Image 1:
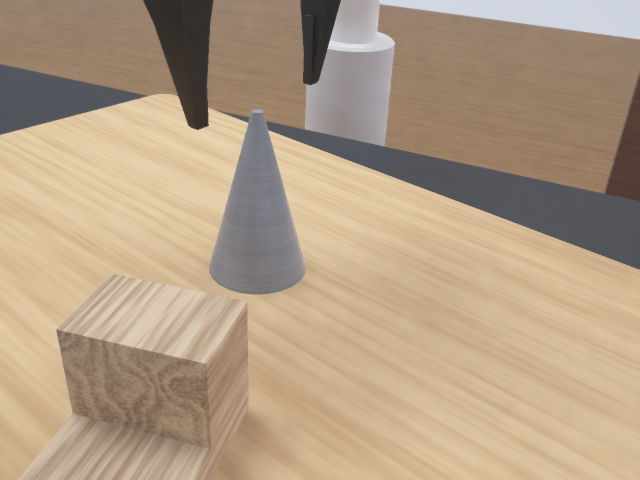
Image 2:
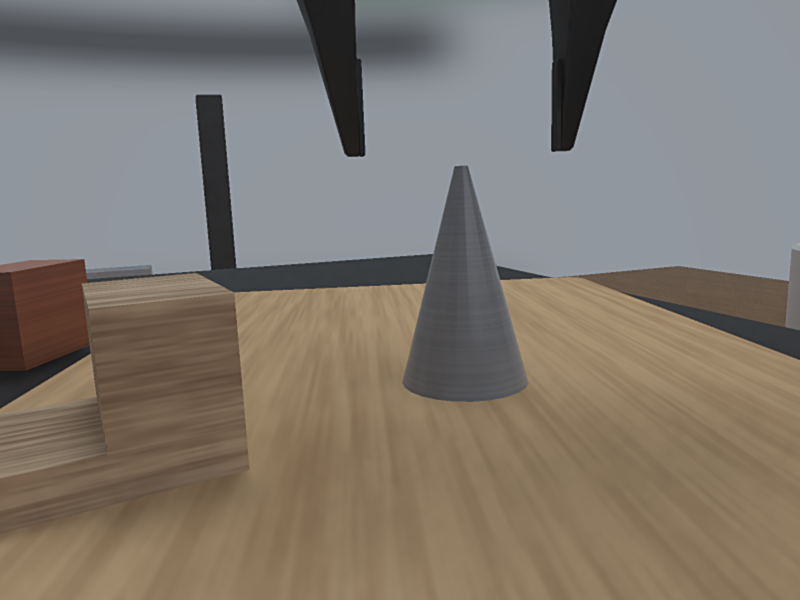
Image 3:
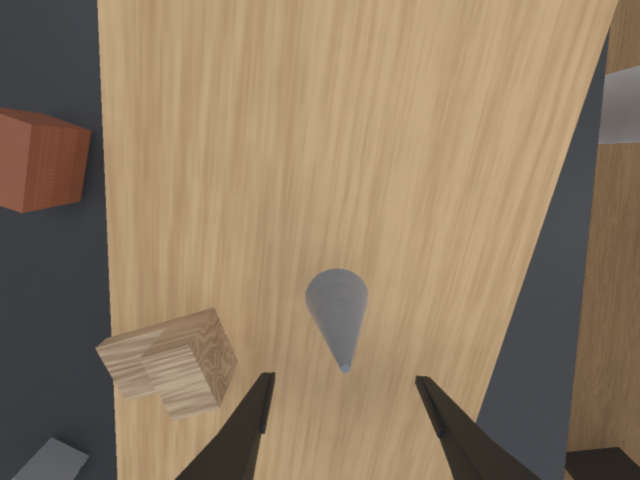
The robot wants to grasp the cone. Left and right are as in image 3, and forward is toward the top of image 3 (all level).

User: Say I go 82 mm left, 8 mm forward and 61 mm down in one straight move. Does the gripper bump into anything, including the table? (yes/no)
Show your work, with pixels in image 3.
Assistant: Path of the gripper's tip: (345, 377) to (221, 307)
Height above the table: 88 mm to 27 mm
After 37 mm, a finger hits the cone at (354, 348).
Answer: yes
